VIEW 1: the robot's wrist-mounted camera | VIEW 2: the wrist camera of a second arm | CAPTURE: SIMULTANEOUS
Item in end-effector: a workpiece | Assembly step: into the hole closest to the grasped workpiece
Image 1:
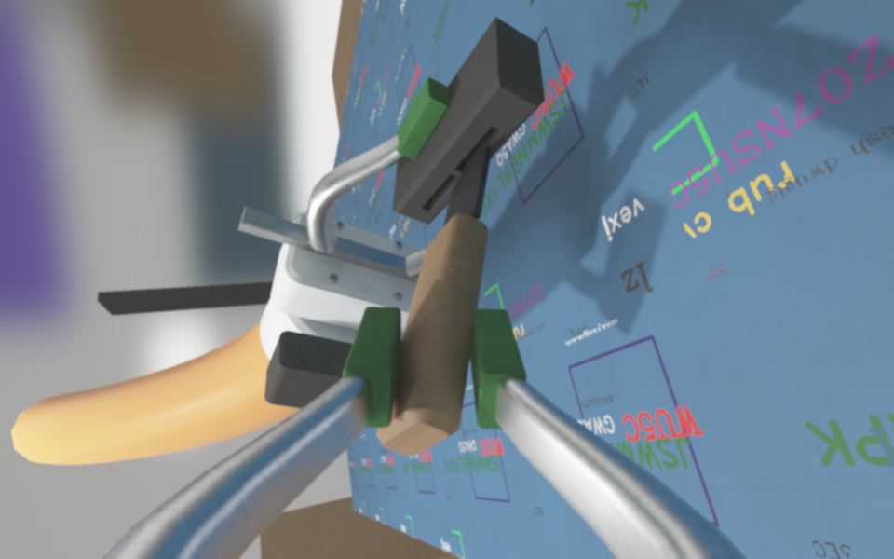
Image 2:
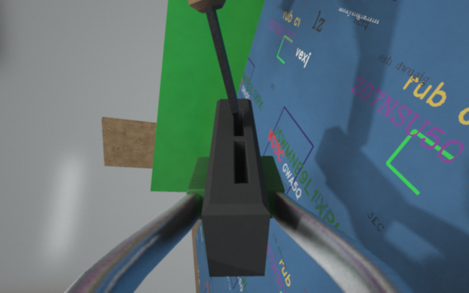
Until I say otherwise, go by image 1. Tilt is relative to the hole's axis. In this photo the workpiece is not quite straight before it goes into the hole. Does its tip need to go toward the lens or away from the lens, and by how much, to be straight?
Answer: Toward the lens, 13°

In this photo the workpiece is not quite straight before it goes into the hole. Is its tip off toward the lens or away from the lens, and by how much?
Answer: Away from the lens, 13°

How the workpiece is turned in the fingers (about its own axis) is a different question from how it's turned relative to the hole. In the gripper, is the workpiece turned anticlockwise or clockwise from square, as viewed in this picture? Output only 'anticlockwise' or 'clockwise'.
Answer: clockwise

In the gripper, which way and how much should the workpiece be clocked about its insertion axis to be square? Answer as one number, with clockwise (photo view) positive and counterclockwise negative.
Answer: -29°

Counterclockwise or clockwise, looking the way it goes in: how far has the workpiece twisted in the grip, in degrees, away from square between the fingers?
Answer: clockwise, 29 degrees

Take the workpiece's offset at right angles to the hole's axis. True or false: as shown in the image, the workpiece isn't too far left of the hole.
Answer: False

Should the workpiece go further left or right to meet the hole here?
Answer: right

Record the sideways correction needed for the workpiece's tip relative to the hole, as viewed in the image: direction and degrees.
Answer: Left, 7°

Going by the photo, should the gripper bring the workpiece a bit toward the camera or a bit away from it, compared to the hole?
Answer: A bit toward the camera, 1.9 mm.

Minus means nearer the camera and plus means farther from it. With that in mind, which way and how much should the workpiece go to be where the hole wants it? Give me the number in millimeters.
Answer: -1.9 mm
